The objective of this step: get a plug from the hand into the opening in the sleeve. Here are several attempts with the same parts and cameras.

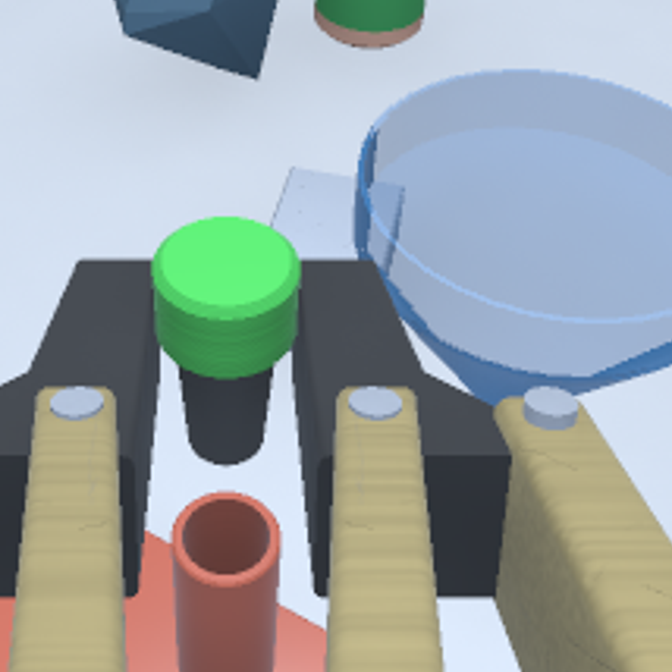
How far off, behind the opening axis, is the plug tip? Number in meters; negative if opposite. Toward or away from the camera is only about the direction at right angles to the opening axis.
0.0000
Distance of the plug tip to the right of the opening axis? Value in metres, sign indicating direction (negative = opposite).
0.0000
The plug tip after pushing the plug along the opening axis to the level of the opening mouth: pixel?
(226, 535)

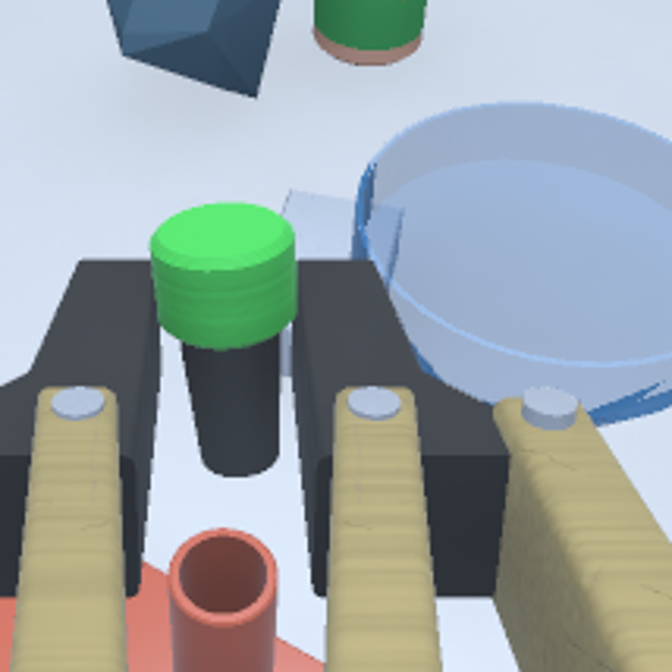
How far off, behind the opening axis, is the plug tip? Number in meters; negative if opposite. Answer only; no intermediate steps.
-0.0004
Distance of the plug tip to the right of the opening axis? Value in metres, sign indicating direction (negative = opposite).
0.0021
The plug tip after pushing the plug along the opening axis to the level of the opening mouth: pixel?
(238, 577)
